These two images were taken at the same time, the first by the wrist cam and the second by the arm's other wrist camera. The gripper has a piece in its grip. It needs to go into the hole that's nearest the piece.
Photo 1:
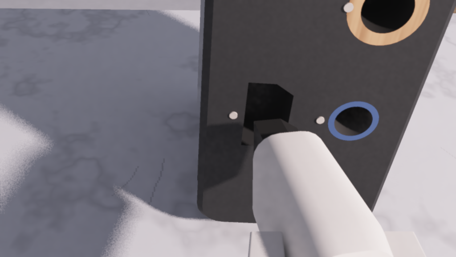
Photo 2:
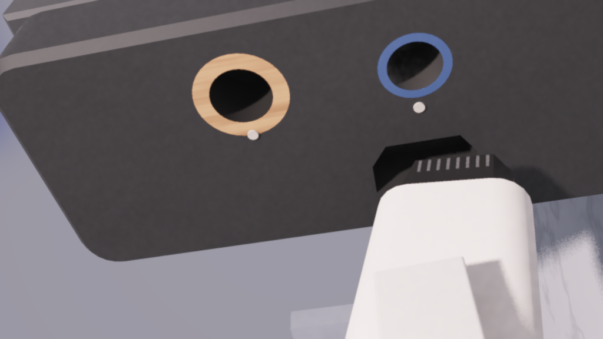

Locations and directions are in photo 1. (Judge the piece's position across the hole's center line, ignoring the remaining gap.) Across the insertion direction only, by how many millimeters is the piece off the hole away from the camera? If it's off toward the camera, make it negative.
+5 mm
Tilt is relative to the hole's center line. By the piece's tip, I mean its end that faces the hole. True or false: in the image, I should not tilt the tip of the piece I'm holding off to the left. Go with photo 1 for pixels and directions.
True
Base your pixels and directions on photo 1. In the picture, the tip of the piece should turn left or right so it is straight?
right
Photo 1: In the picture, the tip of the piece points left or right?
left
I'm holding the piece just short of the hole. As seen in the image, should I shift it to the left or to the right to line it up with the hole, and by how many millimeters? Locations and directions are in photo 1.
To the left, 1 mm
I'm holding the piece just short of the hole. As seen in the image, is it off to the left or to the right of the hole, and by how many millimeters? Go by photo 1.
To the right, 1 mm
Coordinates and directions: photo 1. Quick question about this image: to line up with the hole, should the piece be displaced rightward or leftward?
It should be displaced leftward.
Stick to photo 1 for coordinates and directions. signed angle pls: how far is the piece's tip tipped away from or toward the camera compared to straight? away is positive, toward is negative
+11°
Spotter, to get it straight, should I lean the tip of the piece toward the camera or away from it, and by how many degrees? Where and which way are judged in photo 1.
Toward the camera, 11°
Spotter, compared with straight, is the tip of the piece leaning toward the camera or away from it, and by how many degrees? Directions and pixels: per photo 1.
Away from the camera, 11°
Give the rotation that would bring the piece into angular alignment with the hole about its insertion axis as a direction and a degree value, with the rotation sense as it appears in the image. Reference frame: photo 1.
clockwise 4 deg
